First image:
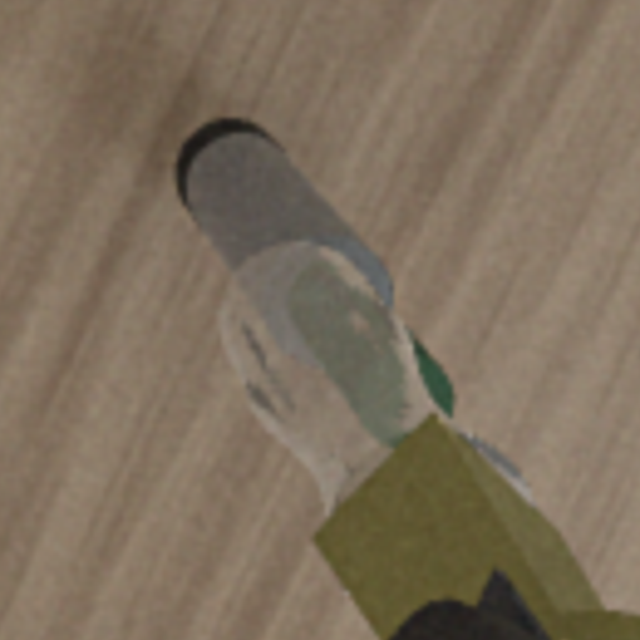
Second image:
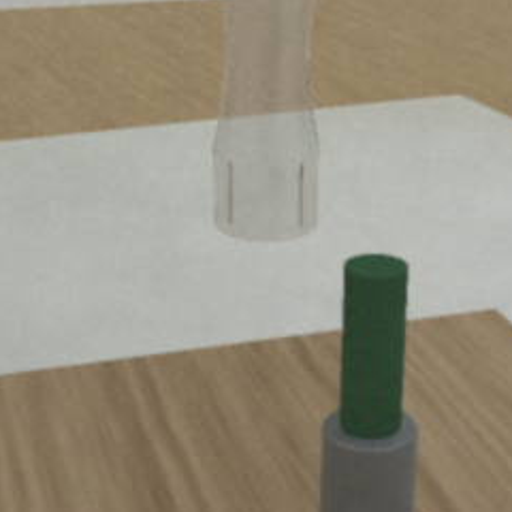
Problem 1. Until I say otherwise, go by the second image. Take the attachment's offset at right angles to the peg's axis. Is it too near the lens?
Yes
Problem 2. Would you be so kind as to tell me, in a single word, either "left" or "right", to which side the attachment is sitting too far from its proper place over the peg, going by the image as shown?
left
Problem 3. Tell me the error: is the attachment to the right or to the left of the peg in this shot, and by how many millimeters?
To the left, 18.1 millimeters
